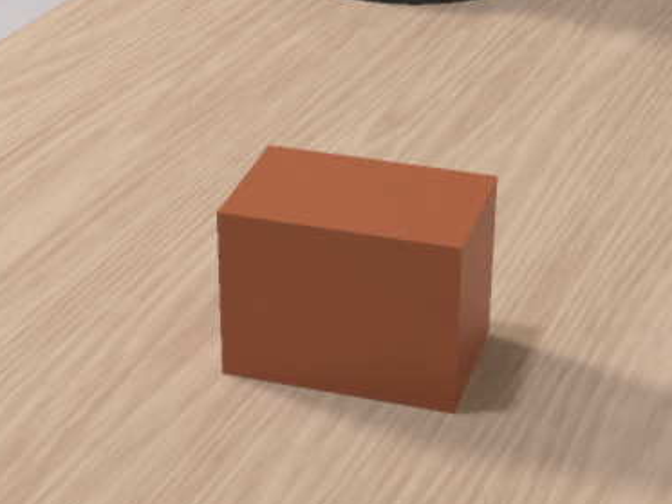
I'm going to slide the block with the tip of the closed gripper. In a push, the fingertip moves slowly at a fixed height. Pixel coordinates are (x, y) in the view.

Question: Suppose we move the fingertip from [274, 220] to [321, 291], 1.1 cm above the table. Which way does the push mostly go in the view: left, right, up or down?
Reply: down

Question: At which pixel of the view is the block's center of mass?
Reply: [358, 275]

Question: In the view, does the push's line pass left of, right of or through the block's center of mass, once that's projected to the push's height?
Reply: Left of it

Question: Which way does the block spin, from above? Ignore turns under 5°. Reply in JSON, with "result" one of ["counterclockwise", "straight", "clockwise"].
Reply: {"result": "counterclockwise"}
